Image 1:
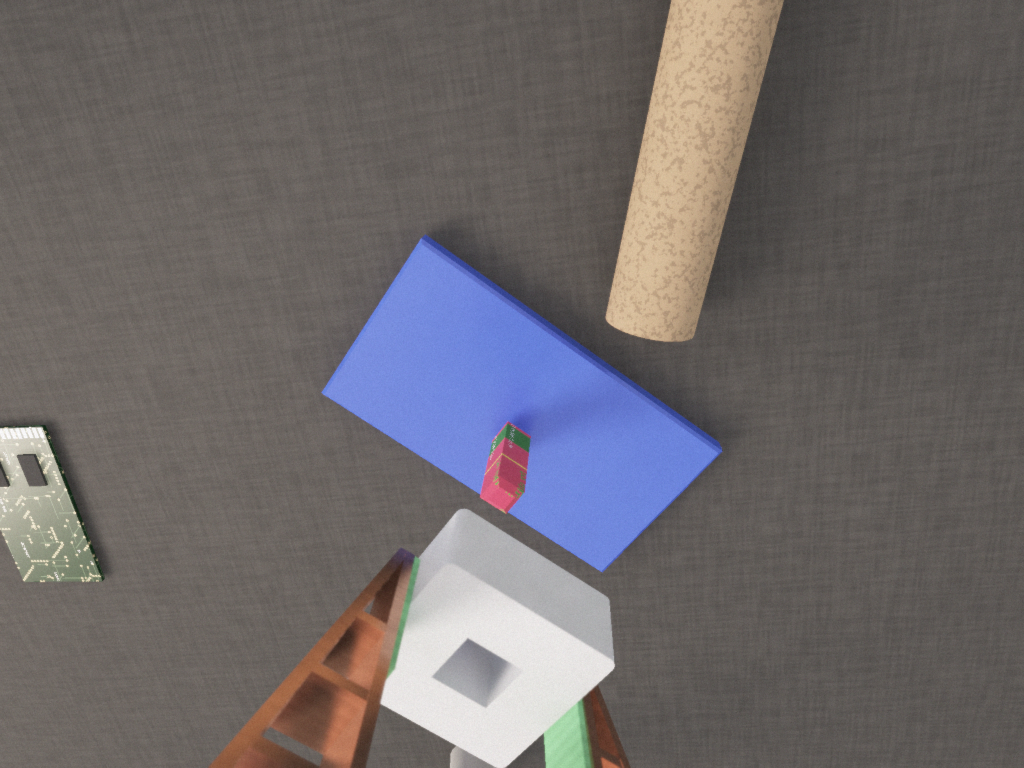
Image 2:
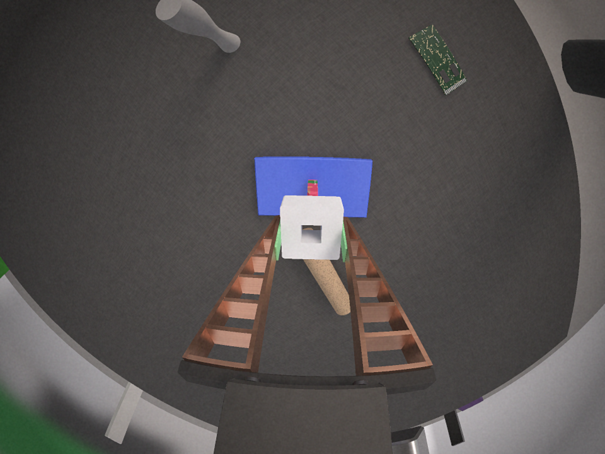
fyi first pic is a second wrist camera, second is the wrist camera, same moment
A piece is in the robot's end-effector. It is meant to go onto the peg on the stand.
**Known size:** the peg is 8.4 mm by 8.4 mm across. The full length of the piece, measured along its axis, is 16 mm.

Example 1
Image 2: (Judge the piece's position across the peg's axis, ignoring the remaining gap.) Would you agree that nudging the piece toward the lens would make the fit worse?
No
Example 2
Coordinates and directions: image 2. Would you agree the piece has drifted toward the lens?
No
